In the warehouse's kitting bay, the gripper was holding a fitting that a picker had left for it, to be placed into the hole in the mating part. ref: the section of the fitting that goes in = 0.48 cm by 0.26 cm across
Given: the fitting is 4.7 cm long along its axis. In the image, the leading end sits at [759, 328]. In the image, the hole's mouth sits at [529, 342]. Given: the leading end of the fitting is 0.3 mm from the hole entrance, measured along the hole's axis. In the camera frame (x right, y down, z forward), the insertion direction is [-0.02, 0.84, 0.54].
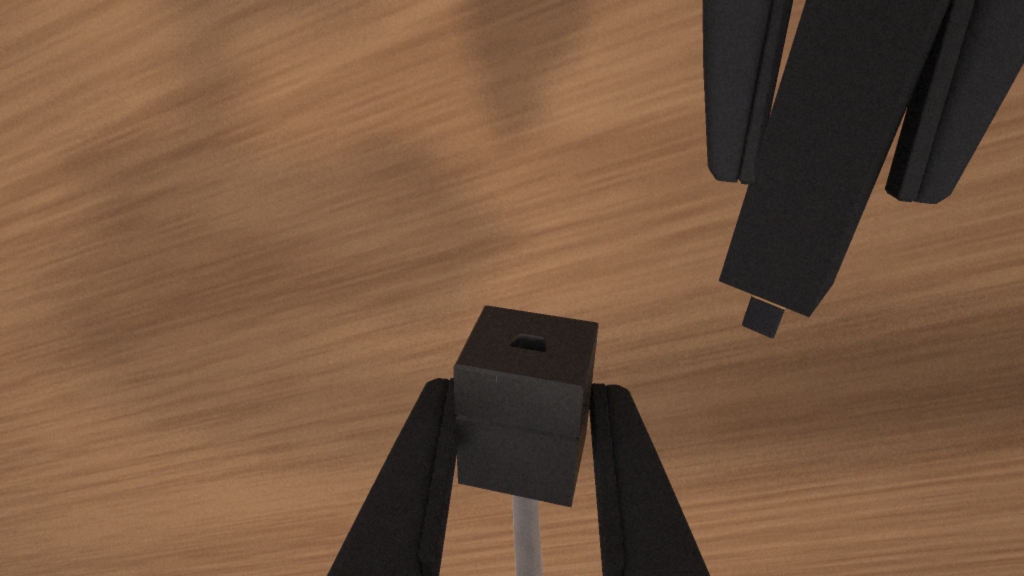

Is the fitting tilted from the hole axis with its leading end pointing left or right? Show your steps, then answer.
Leading end at [759, 328]
30 mm back along its center line: [834, 125]
If it were straight, that would be at [816, 126]
The difference has a component of 19.7 px right
At about 8.94 px/mm, that's 19.7 / 8.94 = 2.2 mm
Its tail end leans asin(2.2 / 30) = 4° that way, so its leading end points left
Answer: left
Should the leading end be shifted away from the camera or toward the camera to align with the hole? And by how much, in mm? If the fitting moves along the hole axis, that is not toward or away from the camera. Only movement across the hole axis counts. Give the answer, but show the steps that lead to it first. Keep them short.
Leading end at [759, 328], hole at [529, 342]
Gap along the axis ≈ 0.3 mm
Pushed straight in, it lands at [759, 330]
Its miss has a component of 50.4 px away from the camera
Scale that way ≈ 4.11 px/mm
Offset = 50.4 / 4.11 = 12.3 mm
Answer: toward, 12.3 mm
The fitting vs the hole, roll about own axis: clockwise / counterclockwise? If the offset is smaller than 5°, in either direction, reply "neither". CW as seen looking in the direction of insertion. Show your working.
Across its leading end, its midline runs from [744, 322] to [775, 335]
Matched to the hole, that would run from [743, 325] to [776, 332]
So it's rolled about 24° clockwise
Answer: clockwise
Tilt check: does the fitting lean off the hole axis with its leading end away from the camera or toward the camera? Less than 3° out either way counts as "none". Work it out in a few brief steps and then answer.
If it were straight, the fitting would be seen about 57° from end-on
It's seen about 61° from end-on
Its tail end leans 61 - 57 = 4° away from the camera, so its leading end points toward the camera
Answer: toward
